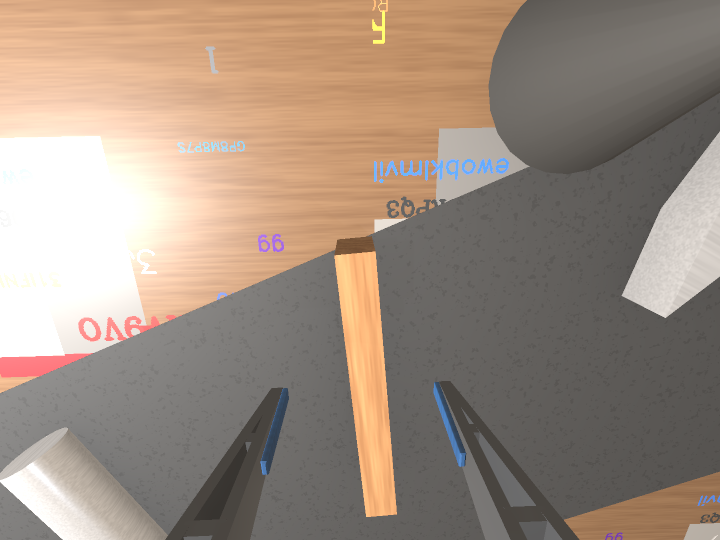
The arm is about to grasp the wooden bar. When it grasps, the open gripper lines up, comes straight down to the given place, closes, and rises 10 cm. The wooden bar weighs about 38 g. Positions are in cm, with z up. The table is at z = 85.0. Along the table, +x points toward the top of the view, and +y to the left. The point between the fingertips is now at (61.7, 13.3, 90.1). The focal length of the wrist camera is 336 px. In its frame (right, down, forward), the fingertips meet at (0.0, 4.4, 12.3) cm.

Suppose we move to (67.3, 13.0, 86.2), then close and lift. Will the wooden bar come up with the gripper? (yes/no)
no
